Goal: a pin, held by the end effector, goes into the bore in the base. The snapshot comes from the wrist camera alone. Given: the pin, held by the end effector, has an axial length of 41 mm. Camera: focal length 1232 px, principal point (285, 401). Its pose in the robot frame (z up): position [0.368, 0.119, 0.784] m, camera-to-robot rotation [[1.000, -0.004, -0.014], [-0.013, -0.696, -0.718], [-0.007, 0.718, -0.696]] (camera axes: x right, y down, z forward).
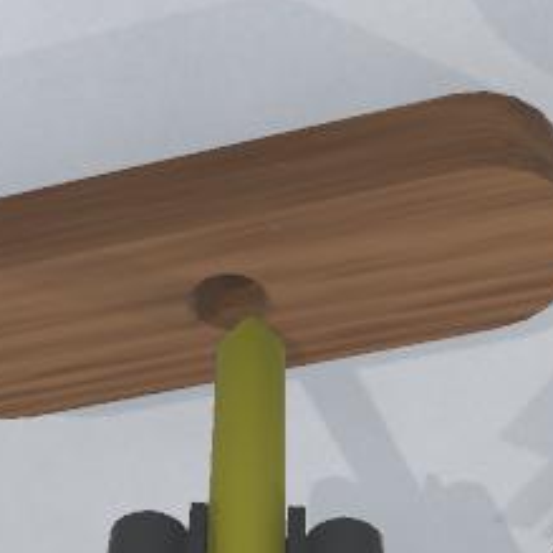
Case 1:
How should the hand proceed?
Move the pin 2 mm left and 3 mm closer to the camera. Then push it straight in.
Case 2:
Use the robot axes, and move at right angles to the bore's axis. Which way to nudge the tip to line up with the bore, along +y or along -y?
+y
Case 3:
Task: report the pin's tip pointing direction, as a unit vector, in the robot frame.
[-0.01, 0.00, -1.00]
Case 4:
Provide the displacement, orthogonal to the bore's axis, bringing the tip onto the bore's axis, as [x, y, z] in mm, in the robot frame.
[-2.3, 2.8, 0.0]
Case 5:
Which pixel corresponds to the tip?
(251, 326)
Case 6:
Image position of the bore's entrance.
(229, 305)
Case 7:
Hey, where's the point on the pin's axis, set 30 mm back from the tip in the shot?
(246, 549)
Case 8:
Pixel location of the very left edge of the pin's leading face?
(239, 325)
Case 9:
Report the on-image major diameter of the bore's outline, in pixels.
76 px
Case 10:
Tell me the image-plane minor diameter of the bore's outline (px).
57 px
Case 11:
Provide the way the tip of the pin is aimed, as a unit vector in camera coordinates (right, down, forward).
[0.00, -0.72, 0.70]
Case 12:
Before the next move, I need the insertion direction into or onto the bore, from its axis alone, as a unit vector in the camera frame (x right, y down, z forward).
[0.01, -0.72, 0.70]
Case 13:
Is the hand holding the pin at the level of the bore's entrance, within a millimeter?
Yes
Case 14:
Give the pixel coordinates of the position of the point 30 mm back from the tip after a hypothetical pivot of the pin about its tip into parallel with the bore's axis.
(243, 549)
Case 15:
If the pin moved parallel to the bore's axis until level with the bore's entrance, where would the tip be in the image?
(251, 325)
